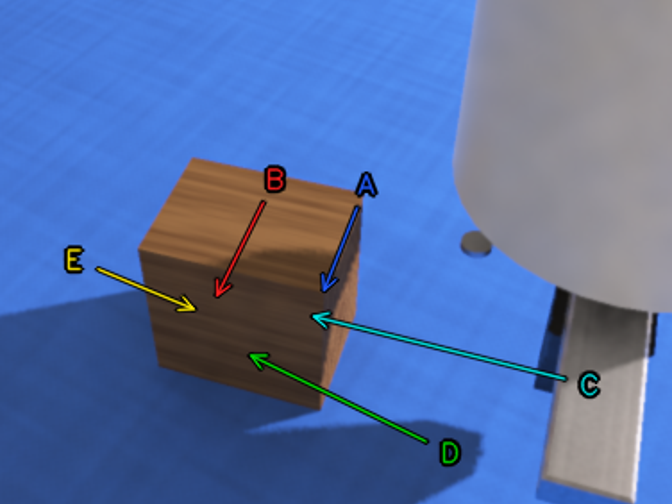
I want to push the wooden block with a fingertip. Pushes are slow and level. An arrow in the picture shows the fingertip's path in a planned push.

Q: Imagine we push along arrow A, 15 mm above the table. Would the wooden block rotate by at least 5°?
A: Yes.

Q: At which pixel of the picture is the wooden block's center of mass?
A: (256, 283)
